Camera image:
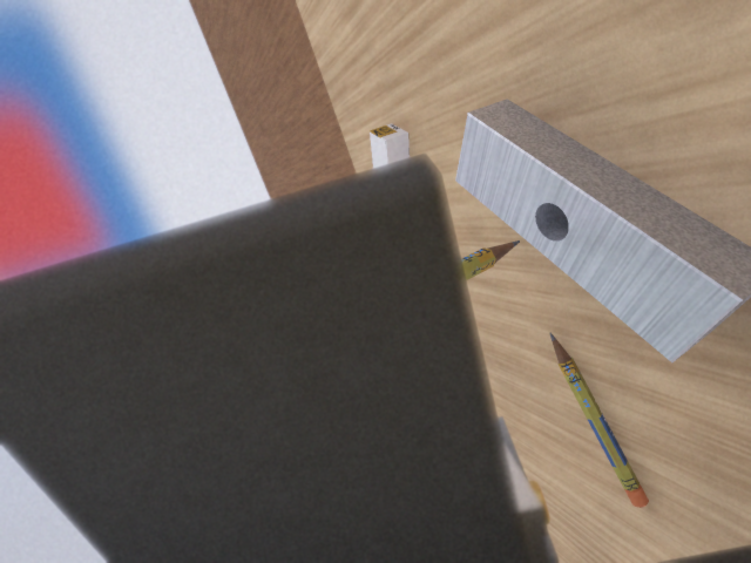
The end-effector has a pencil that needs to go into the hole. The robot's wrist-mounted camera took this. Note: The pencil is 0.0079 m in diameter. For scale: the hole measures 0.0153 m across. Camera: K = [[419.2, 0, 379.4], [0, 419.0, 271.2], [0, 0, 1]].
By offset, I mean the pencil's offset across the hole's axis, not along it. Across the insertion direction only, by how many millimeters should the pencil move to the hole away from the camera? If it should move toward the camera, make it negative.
-8 mm

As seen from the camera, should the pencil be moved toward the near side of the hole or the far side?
near

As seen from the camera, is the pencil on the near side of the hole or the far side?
far

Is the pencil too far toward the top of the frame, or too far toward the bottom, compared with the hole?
Too far toward the bottom
